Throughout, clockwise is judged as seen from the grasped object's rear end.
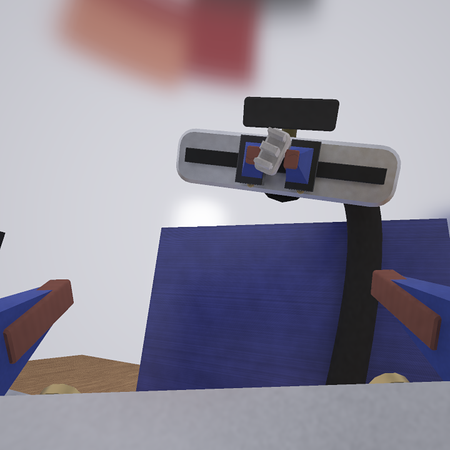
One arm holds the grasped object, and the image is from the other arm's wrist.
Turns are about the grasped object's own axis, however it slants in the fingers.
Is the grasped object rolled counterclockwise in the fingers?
yes

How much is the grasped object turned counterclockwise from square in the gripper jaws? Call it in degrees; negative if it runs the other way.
+18
